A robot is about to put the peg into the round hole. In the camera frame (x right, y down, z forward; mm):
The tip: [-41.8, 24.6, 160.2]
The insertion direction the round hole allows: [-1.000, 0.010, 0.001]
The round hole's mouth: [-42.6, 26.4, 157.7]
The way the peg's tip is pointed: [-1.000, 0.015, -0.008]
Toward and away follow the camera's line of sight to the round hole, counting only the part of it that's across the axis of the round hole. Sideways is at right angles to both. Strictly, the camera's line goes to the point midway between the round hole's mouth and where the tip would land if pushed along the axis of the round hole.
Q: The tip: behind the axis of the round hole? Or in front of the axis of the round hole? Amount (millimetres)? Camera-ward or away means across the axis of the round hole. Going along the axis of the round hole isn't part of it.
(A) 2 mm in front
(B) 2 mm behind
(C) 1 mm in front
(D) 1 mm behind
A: B

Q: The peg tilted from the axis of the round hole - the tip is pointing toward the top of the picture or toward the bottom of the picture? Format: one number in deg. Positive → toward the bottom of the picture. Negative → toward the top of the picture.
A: 0

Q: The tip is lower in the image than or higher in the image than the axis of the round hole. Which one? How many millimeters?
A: 2 mm higher
